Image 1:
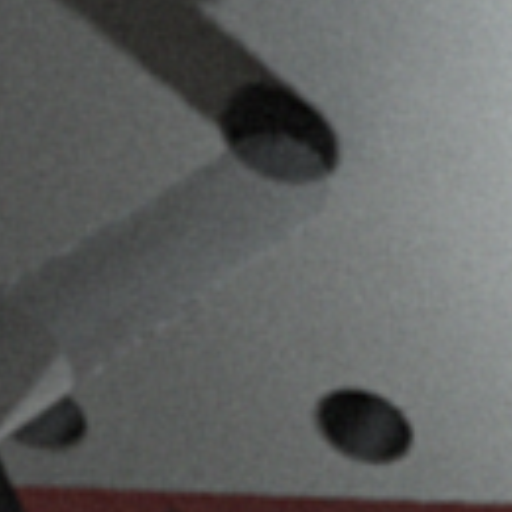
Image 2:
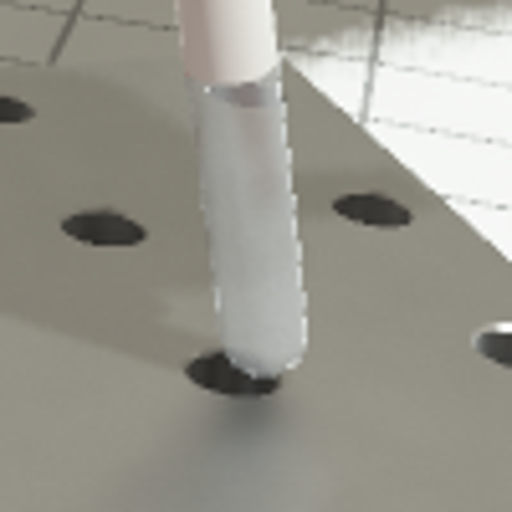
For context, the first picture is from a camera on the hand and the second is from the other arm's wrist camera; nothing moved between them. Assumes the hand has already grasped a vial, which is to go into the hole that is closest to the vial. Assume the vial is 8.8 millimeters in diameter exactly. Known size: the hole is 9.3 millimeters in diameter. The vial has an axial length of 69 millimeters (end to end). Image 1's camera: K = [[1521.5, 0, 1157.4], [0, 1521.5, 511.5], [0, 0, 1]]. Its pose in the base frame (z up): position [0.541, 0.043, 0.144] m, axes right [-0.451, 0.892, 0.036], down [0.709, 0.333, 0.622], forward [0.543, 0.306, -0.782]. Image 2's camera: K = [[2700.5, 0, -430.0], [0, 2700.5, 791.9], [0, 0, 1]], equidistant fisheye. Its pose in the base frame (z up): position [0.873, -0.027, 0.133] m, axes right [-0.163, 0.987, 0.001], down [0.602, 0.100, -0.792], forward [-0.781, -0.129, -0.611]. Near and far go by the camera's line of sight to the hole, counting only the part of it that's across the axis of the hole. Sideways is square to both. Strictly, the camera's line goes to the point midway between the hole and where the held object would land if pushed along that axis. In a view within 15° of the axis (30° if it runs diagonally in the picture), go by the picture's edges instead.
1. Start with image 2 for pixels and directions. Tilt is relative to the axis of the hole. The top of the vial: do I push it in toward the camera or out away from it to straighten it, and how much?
Out away from the camera, 7 degrees
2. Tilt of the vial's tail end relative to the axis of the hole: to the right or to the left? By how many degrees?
Left, 12°
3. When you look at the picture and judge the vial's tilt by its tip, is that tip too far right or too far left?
The tip is too far right.
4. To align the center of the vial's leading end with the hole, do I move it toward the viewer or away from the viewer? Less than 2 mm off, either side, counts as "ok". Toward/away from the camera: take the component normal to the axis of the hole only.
ok
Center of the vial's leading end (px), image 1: (306, 163)
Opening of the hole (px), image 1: (276, 135)
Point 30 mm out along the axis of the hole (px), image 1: (118, 296)
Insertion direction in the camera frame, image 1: [-0.04, -0.62, 0.78]
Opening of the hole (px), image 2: (232, 372)
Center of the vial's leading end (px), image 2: (267, 368)
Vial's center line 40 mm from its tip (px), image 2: (224, 11)
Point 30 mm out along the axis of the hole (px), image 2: (270, 97)
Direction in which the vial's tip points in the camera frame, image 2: [0.24, 0.73, 0.64]
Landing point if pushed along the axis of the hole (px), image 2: (265, 380)
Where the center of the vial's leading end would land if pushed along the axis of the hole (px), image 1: (311, 157)
